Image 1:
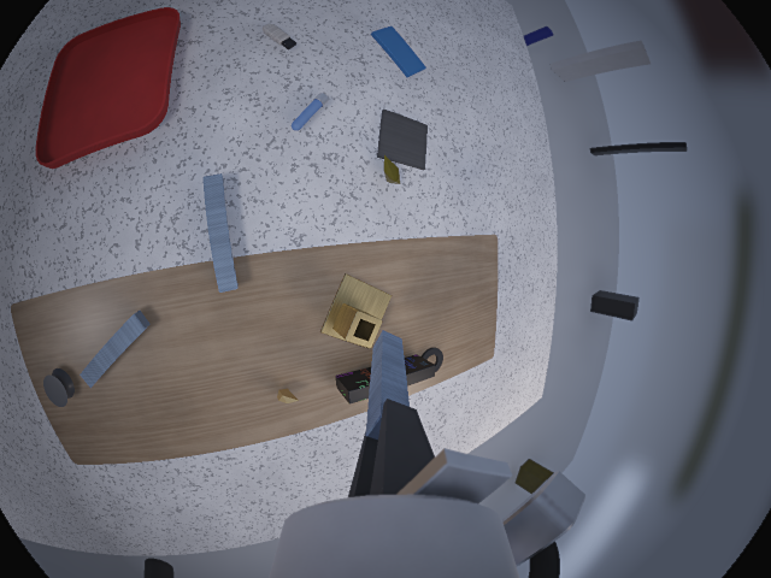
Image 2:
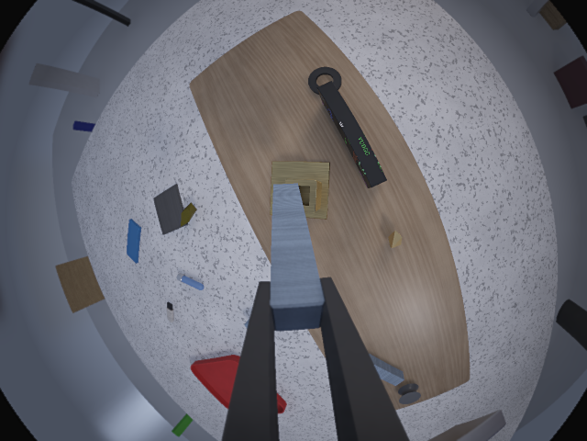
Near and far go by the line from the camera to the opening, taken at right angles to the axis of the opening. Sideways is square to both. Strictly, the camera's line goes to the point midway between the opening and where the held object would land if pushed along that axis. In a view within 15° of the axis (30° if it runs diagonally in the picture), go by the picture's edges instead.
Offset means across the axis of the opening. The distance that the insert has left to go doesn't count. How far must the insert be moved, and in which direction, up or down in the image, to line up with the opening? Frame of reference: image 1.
2 mm down
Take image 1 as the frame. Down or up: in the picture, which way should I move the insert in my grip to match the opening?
down
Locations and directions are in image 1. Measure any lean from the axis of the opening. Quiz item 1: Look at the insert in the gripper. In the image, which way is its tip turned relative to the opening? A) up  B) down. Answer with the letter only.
A
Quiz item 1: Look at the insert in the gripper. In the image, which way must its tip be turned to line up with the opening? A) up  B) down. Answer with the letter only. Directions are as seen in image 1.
B
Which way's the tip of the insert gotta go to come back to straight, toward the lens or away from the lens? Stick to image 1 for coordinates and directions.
Toward
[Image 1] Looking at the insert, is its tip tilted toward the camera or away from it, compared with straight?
away
